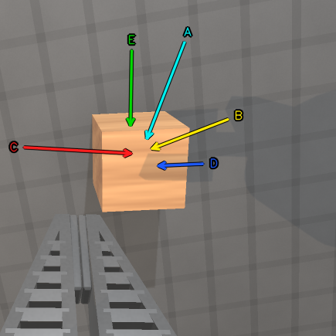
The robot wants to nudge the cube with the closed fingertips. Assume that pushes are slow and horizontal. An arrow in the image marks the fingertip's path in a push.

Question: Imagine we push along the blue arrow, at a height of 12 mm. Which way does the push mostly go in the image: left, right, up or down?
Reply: left

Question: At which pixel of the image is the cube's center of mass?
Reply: (135, 158)

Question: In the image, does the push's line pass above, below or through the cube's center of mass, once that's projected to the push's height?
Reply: Below it

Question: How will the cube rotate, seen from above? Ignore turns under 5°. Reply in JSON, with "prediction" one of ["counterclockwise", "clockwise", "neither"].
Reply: {"prediction": "clockwise"}
